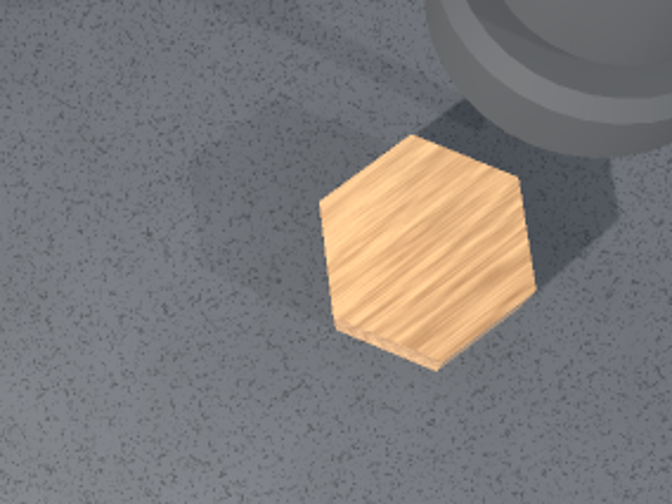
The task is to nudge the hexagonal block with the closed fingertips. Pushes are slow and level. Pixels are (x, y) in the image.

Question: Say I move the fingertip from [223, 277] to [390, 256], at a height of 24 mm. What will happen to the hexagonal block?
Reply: It slides along with almost no turn.
